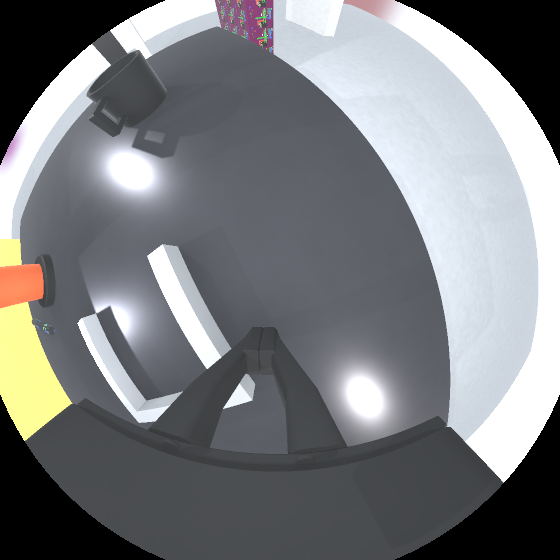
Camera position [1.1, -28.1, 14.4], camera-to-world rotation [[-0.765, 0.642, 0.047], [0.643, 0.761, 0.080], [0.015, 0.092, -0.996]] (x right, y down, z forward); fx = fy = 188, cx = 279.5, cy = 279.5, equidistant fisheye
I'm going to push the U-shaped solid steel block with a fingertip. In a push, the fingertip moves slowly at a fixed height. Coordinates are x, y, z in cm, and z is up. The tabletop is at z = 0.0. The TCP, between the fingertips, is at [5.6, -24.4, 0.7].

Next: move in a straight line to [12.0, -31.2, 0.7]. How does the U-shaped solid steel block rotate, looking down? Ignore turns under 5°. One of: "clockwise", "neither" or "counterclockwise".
counterclockwise
